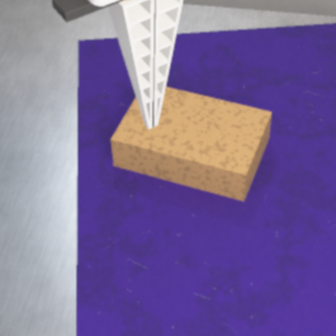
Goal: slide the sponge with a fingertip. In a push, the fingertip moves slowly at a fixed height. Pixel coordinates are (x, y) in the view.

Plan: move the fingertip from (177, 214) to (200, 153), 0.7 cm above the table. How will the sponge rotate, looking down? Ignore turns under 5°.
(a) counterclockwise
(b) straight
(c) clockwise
a
